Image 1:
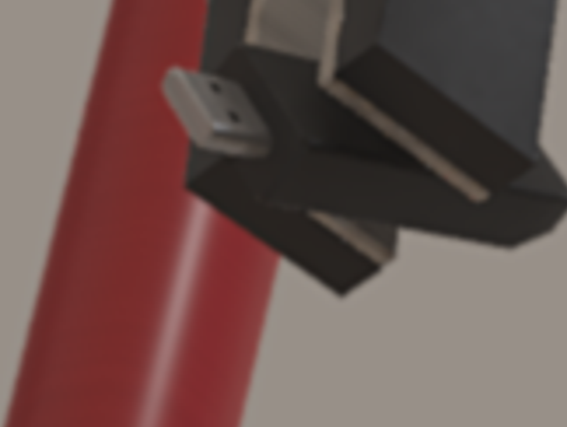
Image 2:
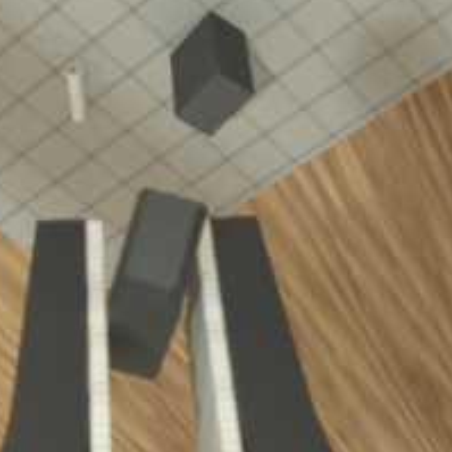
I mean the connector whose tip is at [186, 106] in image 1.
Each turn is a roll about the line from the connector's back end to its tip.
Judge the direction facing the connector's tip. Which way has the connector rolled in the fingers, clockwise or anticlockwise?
anticlockwise
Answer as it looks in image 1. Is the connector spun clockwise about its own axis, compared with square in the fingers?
no
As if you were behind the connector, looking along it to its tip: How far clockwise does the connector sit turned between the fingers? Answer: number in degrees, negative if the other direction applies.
17
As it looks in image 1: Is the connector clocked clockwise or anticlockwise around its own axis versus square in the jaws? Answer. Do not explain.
anticlockwise
